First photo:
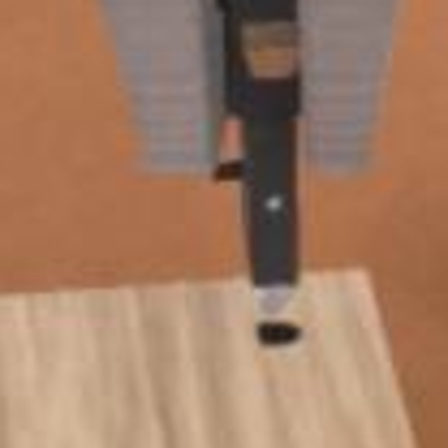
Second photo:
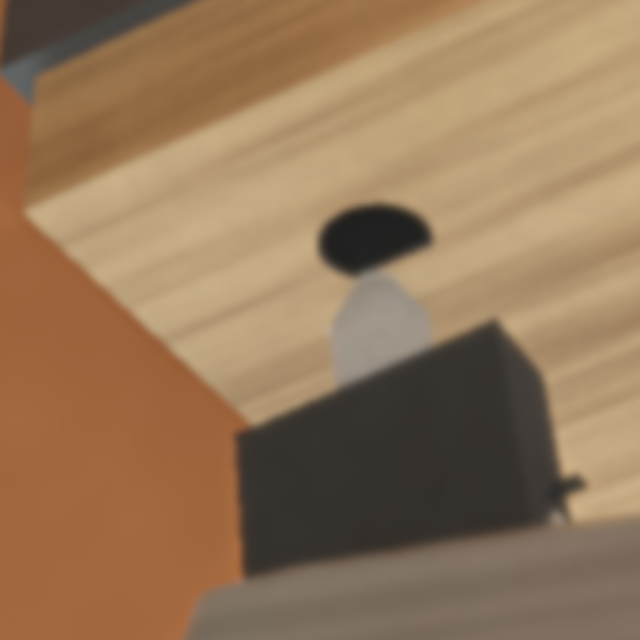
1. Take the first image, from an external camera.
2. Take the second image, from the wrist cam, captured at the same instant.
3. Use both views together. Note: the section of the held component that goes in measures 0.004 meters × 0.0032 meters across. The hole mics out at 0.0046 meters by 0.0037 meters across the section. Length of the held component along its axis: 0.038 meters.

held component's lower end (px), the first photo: [272, 310]
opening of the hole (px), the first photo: [275, 333]
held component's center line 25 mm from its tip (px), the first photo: [266, 61]
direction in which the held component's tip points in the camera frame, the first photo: [-0.04, 0.84, 0.55]
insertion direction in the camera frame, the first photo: [-0.02, 0.87, 0.50]
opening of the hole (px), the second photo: [375, 242]
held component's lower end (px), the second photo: [375, 287]
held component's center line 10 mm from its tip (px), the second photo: [399, 488]
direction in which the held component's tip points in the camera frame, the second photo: [-0.14, -0.62, 0.77]
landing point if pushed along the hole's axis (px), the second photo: [372, 246]
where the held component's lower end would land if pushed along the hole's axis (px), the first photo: [272, 332]
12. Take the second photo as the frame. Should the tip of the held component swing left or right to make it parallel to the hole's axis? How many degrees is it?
right, 3°
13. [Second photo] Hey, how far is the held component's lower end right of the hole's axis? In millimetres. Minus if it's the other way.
0
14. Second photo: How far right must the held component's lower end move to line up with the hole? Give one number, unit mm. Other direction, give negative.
0
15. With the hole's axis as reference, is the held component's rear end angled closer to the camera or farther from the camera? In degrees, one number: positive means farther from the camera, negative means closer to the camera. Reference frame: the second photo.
-2
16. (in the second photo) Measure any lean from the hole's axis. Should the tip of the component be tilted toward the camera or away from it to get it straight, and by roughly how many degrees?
Toward the camera, 2°
